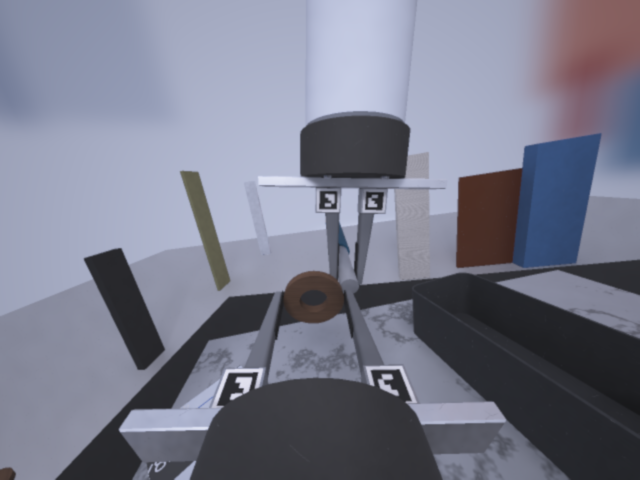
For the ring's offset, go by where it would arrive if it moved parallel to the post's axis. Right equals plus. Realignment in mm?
24.8 mm
